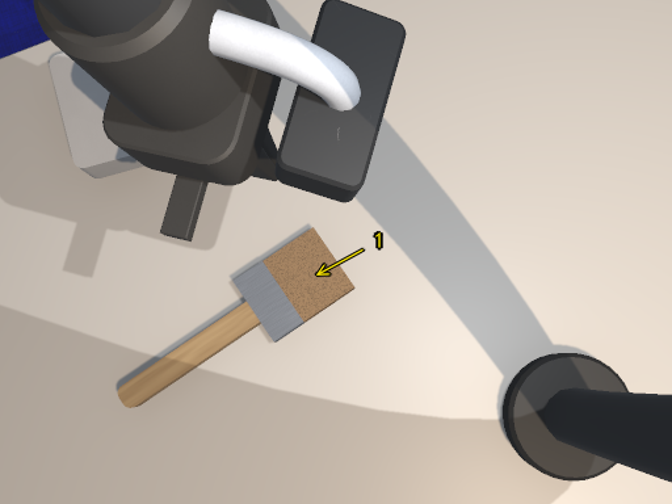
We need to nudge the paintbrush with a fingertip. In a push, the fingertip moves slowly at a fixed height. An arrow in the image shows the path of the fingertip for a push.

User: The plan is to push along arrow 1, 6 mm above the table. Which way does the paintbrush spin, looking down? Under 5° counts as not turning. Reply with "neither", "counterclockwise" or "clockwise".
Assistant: neither
